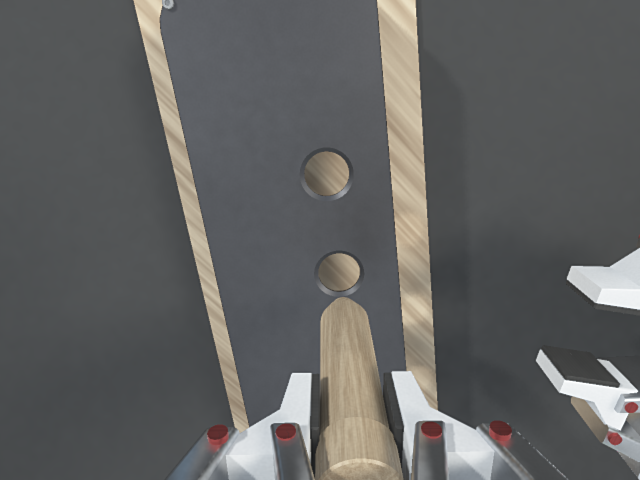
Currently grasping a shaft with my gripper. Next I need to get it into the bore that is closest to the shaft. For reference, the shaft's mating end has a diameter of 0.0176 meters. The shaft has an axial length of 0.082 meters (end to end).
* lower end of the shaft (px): (343, 307)
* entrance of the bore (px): (339, 274)
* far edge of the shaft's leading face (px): (343, 318)
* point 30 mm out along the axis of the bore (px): (341, 304)
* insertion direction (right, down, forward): [0.01, -0.32, 0.95]
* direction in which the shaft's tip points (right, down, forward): [0.00, -0.34, 0.94]
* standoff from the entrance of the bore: 27.7 mm
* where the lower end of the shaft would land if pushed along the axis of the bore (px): (341, 279)
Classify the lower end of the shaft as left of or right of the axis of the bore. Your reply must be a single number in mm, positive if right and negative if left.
0.6
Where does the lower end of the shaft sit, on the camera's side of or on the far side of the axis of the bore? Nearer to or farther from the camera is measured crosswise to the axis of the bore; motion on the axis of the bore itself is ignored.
far side
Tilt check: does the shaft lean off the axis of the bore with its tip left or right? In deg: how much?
0°
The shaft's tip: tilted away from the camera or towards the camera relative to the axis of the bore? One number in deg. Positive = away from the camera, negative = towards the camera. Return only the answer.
-1
